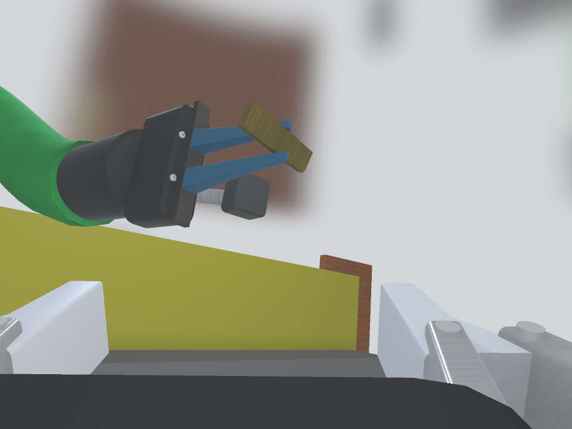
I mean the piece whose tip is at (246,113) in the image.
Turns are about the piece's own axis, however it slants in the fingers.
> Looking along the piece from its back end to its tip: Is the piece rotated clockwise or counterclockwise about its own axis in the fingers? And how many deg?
Counterclockwise, 22°
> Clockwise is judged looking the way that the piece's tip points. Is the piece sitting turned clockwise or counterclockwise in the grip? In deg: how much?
Counterclockwise, 22°
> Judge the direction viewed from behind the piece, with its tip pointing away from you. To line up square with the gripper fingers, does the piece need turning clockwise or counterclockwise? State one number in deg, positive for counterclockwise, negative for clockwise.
-22
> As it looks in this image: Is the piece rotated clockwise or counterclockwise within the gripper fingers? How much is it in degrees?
Clockwise, 22°
